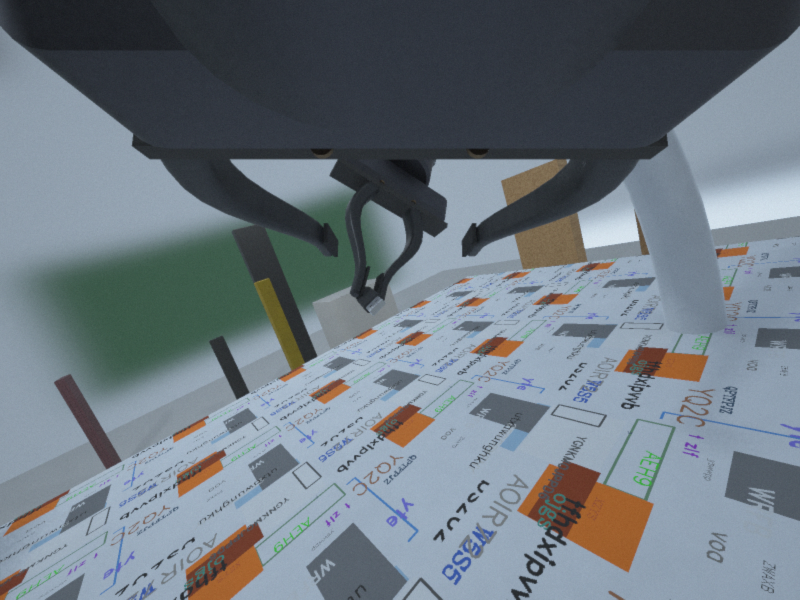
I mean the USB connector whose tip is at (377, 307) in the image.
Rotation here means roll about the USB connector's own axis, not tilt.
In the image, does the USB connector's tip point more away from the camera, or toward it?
Toward
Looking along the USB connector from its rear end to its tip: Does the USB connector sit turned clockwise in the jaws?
No
